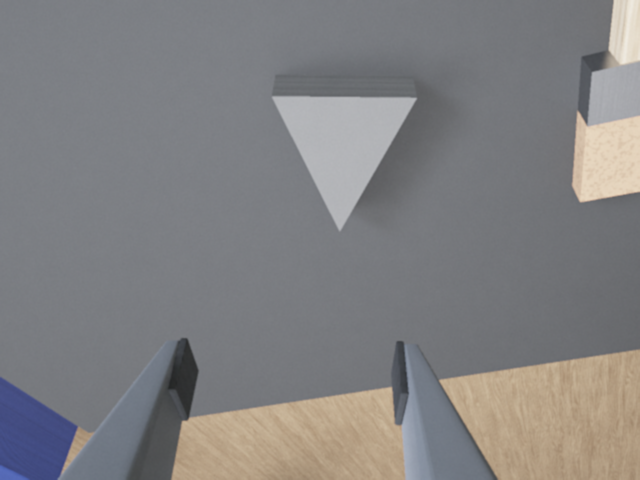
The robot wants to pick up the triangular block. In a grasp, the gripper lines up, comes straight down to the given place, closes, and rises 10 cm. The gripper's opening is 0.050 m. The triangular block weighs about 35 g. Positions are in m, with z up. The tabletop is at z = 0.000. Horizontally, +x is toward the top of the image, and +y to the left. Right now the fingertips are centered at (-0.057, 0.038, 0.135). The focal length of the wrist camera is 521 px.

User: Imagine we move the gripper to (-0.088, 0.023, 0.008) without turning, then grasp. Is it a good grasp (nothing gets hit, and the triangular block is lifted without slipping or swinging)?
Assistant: Yes.
